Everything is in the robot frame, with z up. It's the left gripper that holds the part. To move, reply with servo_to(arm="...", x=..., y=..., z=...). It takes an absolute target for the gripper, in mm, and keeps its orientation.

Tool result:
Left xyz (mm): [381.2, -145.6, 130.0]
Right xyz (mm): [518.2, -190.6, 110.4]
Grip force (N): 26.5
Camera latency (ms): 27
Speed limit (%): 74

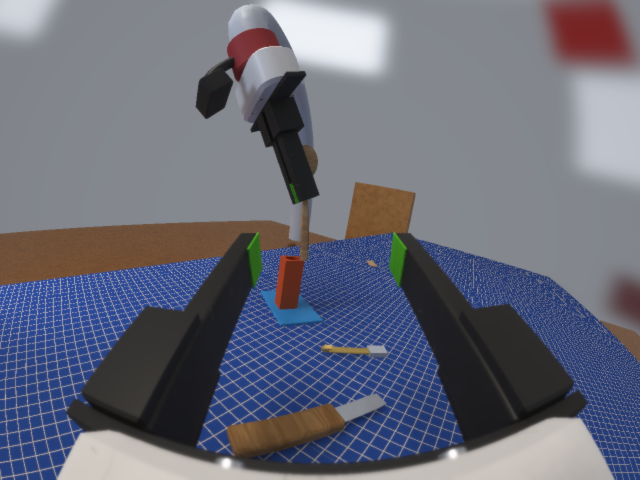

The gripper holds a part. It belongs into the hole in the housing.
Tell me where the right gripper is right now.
[518.2, -190.6, 110.4]
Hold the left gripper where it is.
servo_to(arm="left", x=381.2, y=-145.6, z=130.0)
